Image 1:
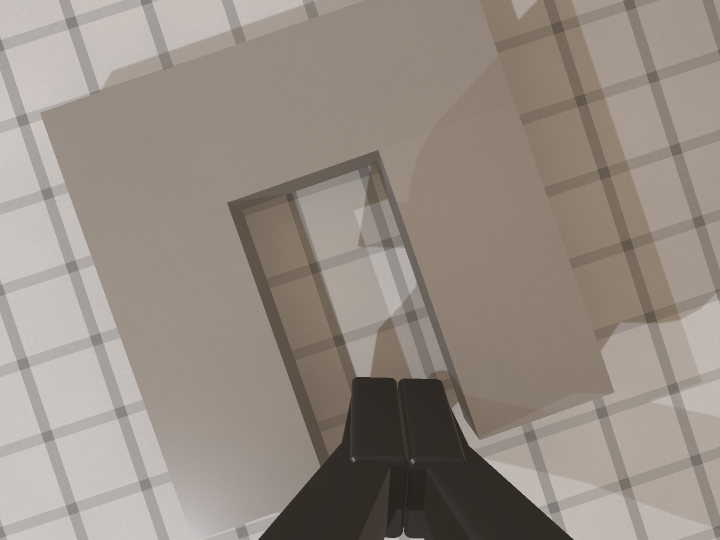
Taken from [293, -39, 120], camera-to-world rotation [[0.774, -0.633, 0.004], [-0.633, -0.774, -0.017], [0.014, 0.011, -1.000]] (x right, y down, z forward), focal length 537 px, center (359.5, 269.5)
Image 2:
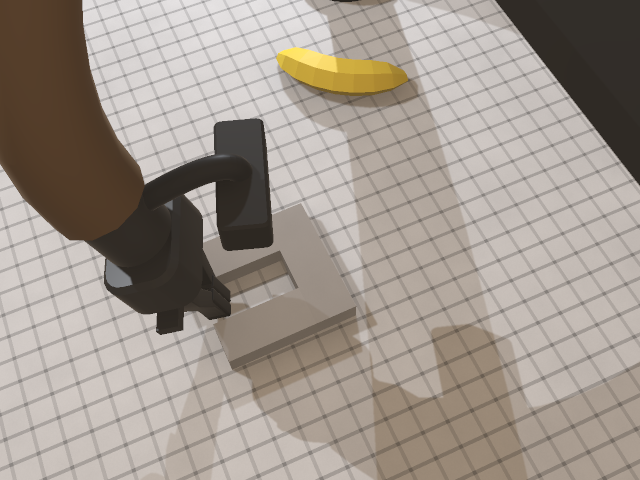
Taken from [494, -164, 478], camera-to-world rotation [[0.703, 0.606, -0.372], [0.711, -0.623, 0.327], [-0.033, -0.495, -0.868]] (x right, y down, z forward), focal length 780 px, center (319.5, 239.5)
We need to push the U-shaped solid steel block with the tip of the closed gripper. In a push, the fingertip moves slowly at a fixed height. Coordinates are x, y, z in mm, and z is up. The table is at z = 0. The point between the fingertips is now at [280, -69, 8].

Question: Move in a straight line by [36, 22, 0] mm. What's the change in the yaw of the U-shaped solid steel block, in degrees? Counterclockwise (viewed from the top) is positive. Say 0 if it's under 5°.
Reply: 28

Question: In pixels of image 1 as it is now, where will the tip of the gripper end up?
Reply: [462, 219]

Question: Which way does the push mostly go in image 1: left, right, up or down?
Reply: up
